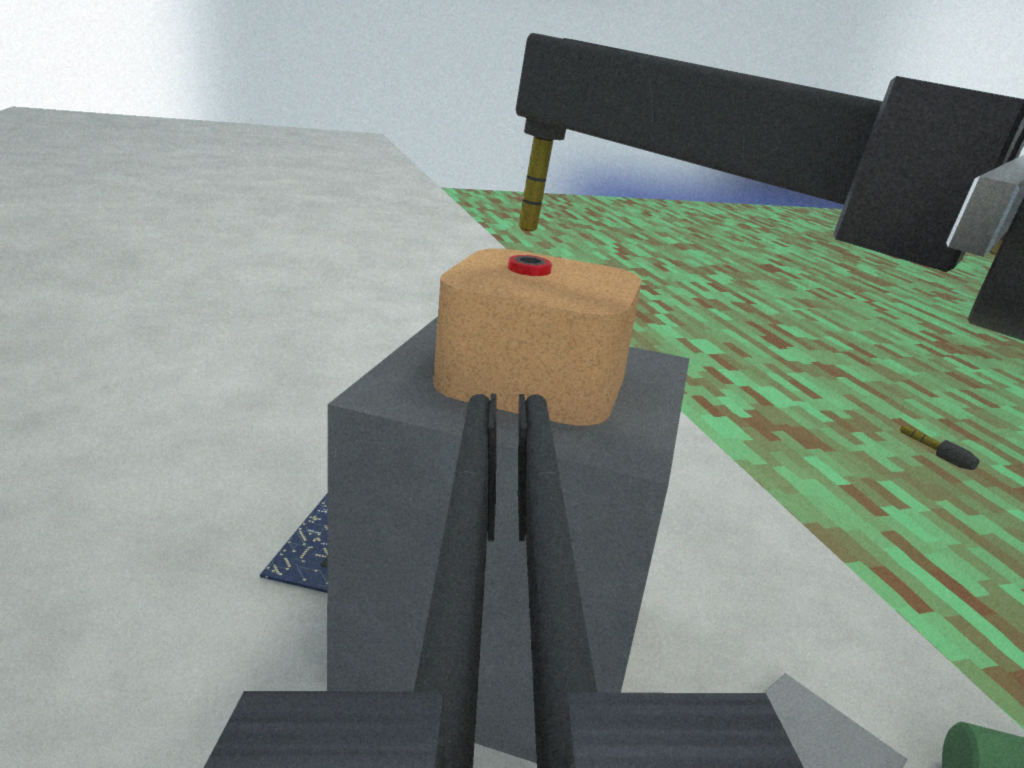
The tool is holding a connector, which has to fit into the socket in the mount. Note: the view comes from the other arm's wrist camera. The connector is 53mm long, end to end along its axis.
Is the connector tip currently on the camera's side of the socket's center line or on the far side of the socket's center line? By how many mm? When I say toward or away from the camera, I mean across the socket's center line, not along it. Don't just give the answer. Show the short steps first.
Bottom at [527, 229], socket at [530, 260]
Gap along the axis ≈ 9.8 mm
Pushed straight in, it lands at [523, 258]
Its miss has a component of 1.1 px away from the camera
Scale that way ≈ 0.77 px/mm
Offset = 1.1 / 0.77 = 1.4 mm
Answer: far side, 1.4 mm
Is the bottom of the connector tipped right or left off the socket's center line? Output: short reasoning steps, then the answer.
Bottom at [527, 229]
30 mm back along its center line: [544, 135]
If it were straight, that would be at [538, 134]
The difference has a component of 6.0 px right
At about 3.21 px/mm, that's 6.0 / 3.21 = 1.9 mm
Its upper end leans asin(1.9 / 30) = 4° that way, so its bottom points left
Answer: left
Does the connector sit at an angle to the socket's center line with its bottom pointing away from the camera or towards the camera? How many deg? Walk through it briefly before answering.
If it were straight, the connector would be seen about 78° from end-on
It's seen about 75° from end-on
Its upper end leans 78 - 75 = 3° towards the camera, so its bottom points away from the camera
Answer: away, 3°
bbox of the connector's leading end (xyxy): [520, 227, 533, 231]
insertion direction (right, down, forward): [-0.11, 0.90, 0.41]
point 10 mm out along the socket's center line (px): [533, 230]
